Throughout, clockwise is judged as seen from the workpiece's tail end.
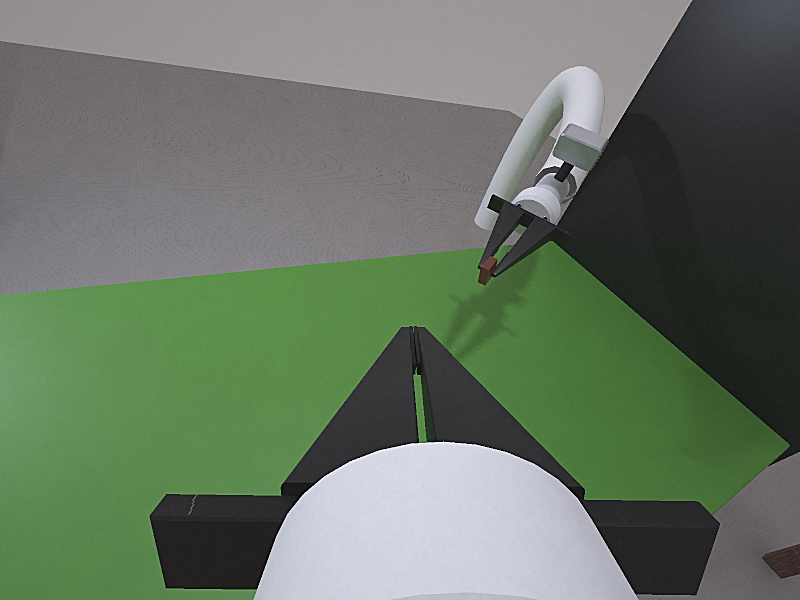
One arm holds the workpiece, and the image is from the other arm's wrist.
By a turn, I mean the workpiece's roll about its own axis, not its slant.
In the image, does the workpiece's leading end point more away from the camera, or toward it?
toward
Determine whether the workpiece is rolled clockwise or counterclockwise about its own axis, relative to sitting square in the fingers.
clockwise
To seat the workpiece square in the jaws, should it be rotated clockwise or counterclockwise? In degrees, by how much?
9.0° counterclockwise
